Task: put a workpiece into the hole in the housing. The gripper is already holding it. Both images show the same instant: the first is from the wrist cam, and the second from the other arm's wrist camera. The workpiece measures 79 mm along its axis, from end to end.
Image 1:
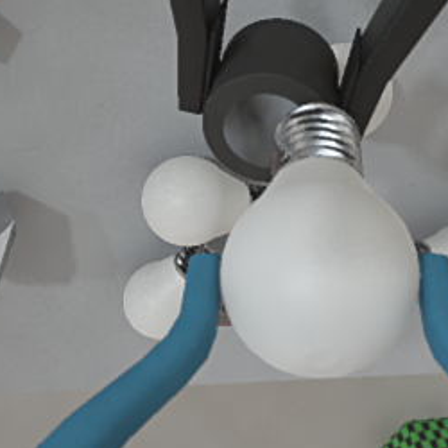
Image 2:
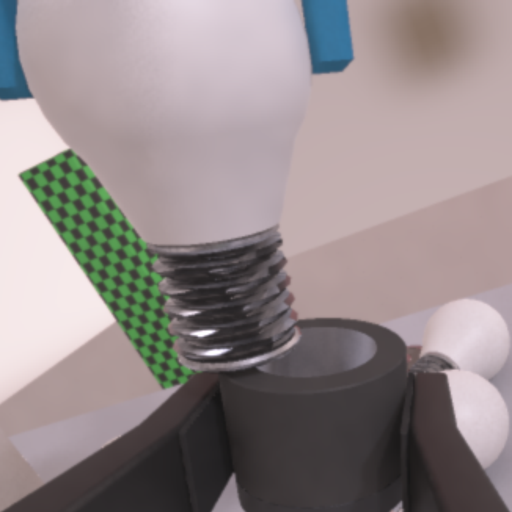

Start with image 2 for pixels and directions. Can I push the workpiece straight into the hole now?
No. Tilt the workpiece's rear end 4 degrees right, pivoting on its leading end. Shift the workpiece 15.0 mm right. Then push it straight in.
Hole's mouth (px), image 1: x=268, y=132
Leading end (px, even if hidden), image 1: x=317, y=136
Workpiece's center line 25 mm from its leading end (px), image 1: x=318, y=192
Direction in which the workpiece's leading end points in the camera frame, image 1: [0.00, -0.69, 0.72]
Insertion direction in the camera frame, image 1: [0.07, -0.68, 0.73]
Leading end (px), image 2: x=241, y=348
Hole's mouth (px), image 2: x=313, y=350
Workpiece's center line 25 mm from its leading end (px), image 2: x=214, y=232
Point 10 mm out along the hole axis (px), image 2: x=309, y=306
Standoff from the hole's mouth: 2.0 mm
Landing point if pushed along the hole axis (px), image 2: x=242, y=357
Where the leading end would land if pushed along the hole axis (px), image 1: x=317, y=132

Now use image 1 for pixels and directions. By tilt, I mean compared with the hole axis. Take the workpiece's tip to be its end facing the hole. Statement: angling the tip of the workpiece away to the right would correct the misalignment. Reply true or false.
true

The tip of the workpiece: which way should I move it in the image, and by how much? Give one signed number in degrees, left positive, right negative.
-4°

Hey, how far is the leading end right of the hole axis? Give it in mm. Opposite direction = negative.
14.7

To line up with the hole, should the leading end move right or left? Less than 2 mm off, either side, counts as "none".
Left
